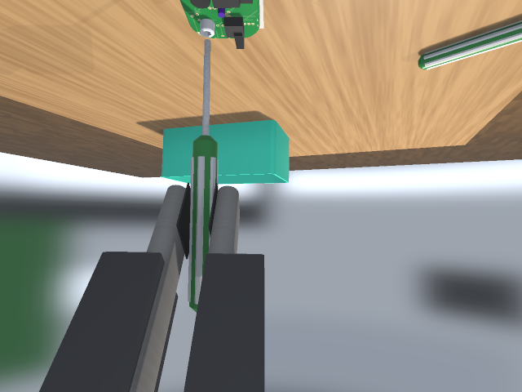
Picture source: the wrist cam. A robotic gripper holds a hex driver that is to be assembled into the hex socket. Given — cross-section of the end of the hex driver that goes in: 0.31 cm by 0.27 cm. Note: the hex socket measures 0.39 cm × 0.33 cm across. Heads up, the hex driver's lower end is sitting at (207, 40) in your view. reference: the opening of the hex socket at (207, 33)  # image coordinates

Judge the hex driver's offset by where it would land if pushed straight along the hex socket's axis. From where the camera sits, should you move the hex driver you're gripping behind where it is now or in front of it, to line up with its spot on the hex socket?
In front
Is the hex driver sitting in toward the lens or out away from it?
out
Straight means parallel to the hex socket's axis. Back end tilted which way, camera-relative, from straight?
Away from the camera.
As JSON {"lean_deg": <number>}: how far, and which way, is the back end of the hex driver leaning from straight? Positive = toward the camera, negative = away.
{"lean_deg": -2}
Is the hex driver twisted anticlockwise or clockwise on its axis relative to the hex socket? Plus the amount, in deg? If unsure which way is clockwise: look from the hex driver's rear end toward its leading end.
Hard to tell from this view: somewhere between 43° clockwise and 13° anticlockwise. A closer look or another angle would help.
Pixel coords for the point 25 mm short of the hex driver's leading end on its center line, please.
(206, 94)
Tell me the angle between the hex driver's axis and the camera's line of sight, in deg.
61
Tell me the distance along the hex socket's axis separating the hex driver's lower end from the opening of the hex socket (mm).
1.5
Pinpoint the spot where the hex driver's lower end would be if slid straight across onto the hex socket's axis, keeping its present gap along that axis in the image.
(206, 36)
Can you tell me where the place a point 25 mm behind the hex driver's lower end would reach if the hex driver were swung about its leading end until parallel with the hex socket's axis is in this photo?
(205, 93)
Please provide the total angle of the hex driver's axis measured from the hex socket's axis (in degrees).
2
